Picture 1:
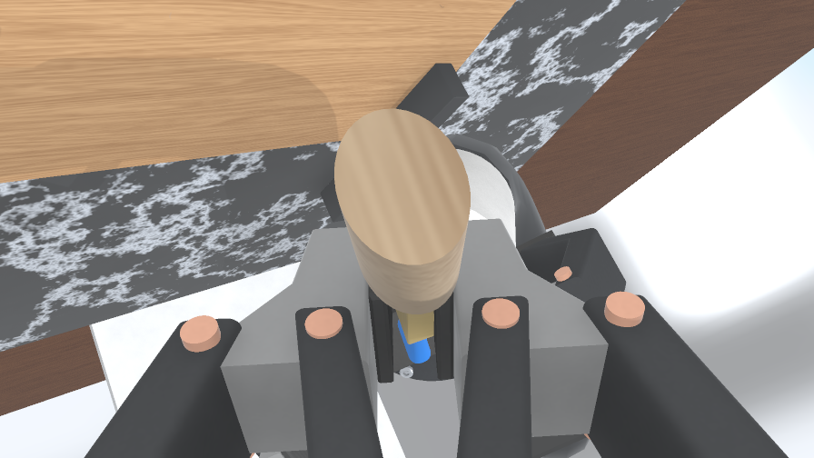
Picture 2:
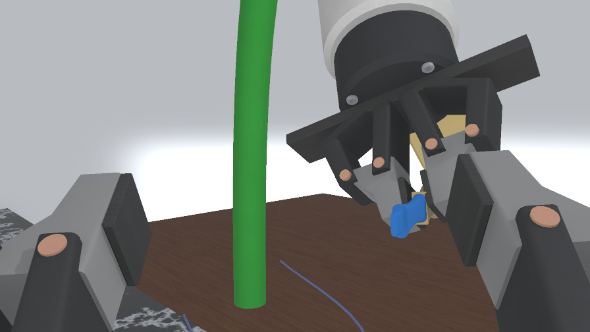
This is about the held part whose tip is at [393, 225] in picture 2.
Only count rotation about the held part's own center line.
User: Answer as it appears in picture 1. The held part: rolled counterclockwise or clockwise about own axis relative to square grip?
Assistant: counterclockwise
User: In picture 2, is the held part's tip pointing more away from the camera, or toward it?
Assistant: toward
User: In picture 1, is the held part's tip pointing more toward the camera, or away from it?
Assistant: away
